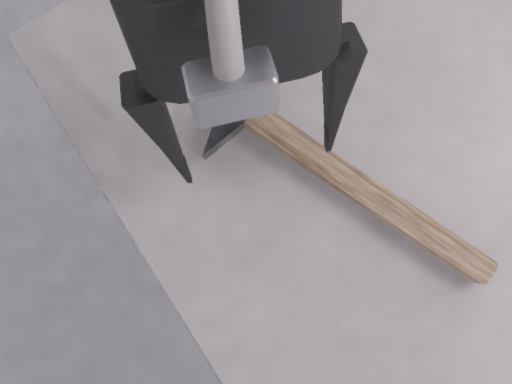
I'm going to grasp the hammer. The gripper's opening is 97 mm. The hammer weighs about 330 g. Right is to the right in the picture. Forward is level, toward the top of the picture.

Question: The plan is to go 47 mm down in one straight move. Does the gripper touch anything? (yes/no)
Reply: yes
